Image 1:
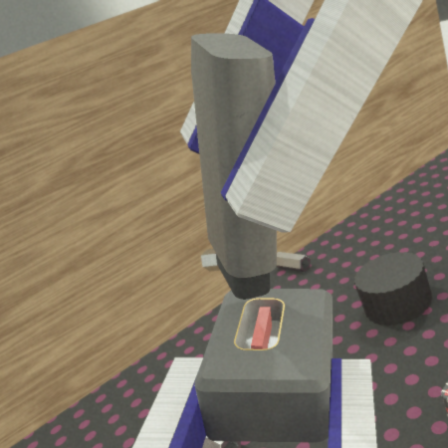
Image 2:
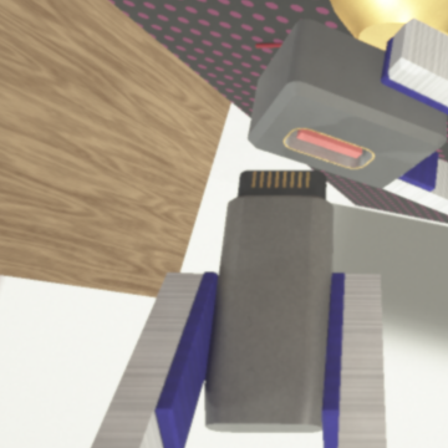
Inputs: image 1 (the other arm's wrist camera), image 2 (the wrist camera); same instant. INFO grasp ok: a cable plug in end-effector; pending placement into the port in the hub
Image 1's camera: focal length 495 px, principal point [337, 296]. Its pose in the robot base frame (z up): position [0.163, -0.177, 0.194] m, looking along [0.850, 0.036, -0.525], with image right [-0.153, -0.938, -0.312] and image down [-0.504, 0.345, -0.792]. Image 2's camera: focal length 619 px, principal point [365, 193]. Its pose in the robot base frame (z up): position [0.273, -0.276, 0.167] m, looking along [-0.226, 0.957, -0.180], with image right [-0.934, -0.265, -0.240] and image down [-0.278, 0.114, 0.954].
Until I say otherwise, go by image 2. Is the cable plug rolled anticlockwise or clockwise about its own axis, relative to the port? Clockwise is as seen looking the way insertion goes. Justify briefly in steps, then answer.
Across its tip, its midline runs from [241, 179] to [326, 180]
Matched to the port, that would run from [242, 168] to [322, 189]
So it's rolled about 28° anticlockwise
=> Anticlockwise
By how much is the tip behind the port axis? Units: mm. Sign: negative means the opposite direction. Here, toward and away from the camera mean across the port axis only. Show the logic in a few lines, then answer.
Image 2: tip at [283, 179], port at [329, 149]
Image 1: tip at [242, 276], port at [260, 322]
Let g be the gap along the axis, d the offset away from image 2's camera, and s the offset to the right in image 2
s ≈ -8.1 mm
In image 2 it looks 7.1 mm out along the axis: 0.86 g + 0.5 d + 0.02 s = 7.1
In image 1 it looks -2.8 mm across the axis (right is positive): -0.99 d + 0.14 s = -2.8
Solving: g = 7.5 mm, d = 1.7 mm
=> 1.7
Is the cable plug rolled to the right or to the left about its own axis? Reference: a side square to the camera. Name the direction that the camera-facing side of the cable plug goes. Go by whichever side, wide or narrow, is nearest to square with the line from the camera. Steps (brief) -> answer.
Across its tip, its midline runs from [241, 179] to [326, 180]
Square to the camera, that would run from [240, 176] to [326, 183]
So it's rolled about 8° to the left
=> Left
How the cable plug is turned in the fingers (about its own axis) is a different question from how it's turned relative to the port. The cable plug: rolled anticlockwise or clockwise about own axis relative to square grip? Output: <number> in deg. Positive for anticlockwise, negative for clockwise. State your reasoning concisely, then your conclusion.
Across its tip, its midline runs from [241, 179] to [326, 180]
Square in the fingers, that would run from [241, 179] to [326, 180]
So it's rolled about 0°
=> 0
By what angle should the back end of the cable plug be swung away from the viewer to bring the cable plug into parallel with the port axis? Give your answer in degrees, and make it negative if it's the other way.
3
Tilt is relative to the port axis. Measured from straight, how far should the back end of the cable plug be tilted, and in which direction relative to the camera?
3°, away from the camera
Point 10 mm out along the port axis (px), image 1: [256, 284]
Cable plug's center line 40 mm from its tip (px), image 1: [232, 86]
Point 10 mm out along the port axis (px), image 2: [324, 193]
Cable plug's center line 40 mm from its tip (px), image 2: [267, 387]
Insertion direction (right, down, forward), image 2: [0.08, -0.89, 0.45]
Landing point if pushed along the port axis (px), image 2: [288, 147]
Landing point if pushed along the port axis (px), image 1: [246, 303]
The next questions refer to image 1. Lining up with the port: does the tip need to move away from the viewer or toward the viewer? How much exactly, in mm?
Toward, 7.9 mm
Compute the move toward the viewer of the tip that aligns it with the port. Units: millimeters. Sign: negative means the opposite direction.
7.9
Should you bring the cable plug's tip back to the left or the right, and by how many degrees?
The right, 3°
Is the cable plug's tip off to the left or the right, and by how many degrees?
The left, 3°
